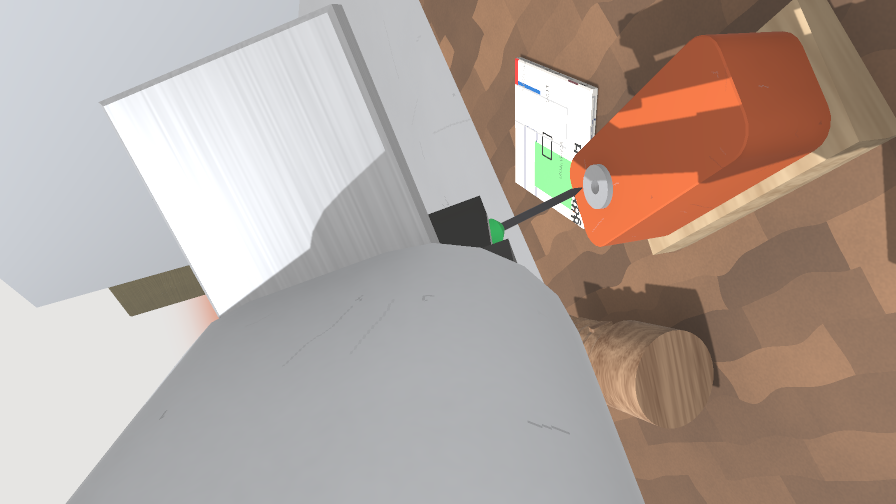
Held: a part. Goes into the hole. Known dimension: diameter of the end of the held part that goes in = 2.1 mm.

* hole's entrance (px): (595, 187)
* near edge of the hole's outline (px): (599, 186)
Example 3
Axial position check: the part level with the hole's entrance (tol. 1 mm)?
no
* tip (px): (582, 187)
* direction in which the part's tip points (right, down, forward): [0.83, -0.41, 0.37]
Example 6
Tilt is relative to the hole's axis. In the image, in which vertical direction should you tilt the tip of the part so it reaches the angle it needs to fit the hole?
Down
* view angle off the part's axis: 55.4 deg
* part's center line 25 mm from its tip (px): (505, 225)
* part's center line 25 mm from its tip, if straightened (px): (495, 199)
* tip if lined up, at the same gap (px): (581, 188)
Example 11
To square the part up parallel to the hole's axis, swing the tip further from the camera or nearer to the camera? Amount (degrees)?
nearer, 5.0 deg
